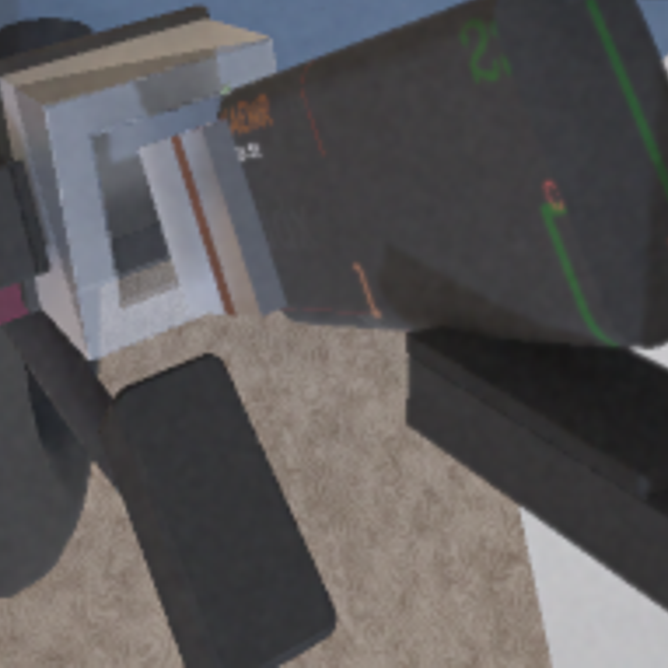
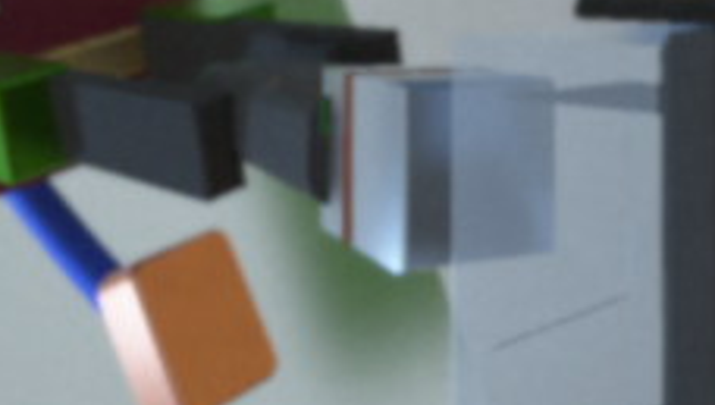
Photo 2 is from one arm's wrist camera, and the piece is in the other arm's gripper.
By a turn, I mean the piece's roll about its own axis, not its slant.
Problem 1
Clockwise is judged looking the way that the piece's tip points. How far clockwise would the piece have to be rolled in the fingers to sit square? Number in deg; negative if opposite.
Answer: 13.6
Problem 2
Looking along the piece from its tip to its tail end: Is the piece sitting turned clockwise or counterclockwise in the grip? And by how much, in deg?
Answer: Clockwise, 13.6°
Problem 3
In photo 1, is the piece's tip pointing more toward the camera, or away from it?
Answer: Away
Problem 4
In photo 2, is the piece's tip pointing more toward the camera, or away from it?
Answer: Toward
